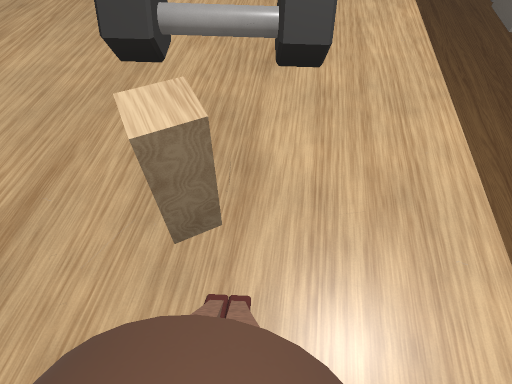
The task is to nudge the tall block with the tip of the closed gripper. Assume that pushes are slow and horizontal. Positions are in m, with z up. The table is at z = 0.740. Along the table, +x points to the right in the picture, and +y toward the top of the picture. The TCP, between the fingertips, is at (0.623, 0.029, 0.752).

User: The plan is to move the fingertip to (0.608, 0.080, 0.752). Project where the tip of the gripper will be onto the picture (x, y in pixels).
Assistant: (206, 213)

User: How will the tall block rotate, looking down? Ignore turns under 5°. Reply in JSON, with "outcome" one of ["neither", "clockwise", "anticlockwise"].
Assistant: {"outcome": "anticlockwise"}

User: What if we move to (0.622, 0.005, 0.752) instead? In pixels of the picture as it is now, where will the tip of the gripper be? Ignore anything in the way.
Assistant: (223, 374)

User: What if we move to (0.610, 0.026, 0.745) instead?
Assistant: (201, 322)

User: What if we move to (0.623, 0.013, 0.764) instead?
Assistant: (225, 345)

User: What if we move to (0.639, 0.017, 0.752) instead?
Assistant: (263, 341)
